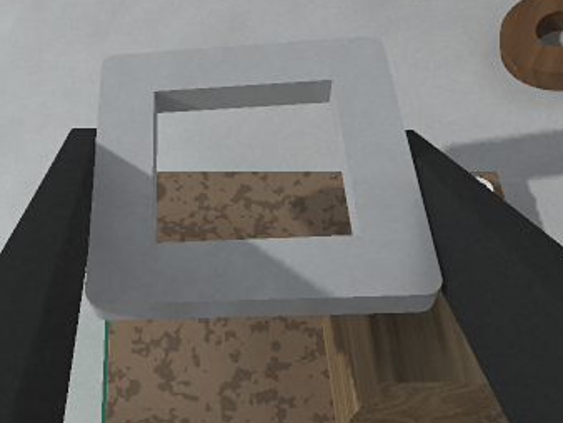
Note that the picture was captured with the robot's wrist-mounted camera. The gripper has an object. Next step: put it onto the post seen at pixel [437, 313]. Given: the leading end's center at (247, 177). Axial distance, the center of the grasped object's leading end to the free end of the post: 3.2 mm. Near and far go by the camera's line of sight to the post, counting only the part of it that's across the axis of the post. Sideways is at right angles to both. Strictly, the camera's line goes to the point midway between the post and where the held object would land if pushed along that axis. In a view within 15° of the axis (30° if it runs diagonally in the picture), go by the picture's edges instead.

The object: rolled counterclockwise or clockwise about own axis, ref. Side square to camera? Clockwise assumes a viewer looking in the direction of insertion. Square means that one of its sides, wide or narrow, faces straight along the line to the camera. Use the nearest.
Counterclockwise
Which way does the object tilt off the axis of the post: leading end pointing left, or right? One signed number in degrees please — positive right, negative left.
+6
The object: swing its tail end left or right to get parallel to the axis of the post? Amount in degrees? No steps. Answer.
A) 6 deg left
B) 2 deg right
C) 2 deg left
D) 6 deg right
D
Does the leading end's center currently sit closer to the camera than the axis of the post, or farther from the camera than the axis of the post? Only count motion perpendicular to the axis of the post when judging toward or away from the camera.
Farther
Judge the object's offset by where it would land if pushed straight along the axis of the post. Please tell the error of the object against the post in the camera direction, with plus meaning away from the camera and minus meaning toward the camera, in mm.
+7 mm
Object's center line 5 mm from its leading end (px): (247, 158)
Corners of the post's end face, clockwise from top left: (356, 251), (489, 252), (528, 383), (380, 381)
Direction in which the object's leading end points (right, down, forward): [0.13, 0.60, 0.79]
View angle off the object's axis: 35 deg
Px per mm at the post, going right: 7.6
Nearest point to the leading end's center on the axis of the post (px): (444, 304)
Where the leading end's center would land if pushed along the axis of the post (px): (245, 188)
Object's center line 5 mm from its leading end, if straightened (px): (251, 159)
